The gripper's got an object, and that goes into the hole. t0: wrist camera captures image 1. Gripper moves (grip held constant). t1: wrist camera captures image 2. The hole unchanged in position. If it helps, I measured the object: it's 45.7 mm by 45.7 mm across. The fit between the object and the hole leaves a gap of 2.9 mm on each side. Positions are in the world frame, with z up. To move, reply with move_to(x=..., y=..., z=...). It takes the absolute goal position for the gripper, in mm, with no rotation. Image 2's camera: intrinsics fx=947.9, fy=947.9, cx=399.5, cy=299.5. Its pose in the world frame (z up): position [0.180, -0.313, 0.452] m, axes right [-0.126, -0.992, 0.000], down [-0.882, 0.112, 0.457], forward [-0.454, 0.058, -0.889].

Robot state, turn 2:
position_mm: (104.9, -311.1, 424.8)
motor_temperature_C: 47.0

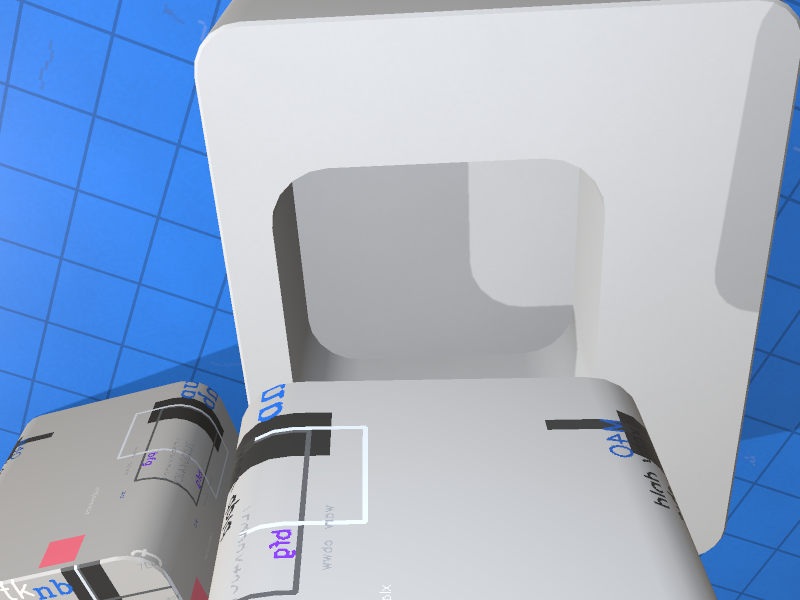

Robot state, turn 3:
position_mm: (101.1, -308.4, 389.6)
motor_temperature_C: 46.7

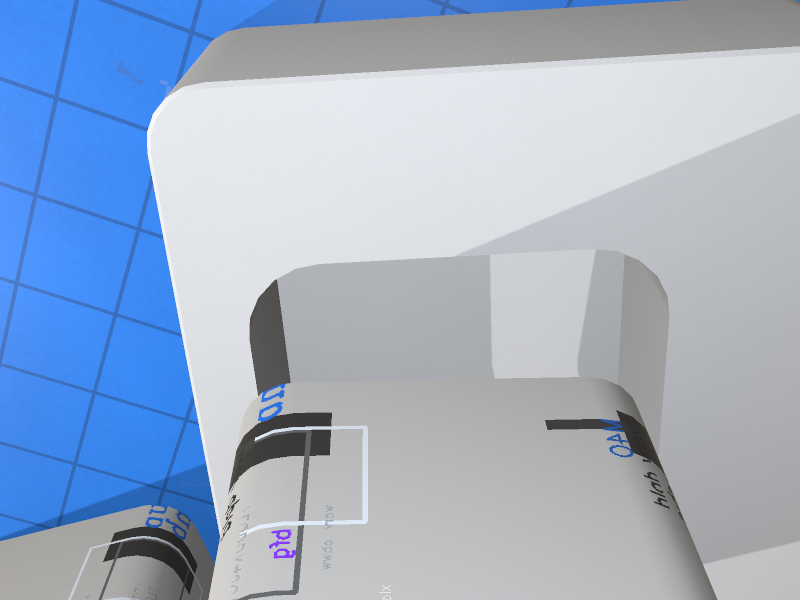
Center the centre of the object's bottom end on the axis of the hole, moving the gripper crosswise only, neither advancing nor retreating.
move_to(x=107.1, y=-312.6, z=389.6)
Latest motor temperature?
46.7 C
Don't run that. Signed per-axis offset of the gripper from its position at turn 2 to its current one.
(-3.8, 2.7, -35.2)
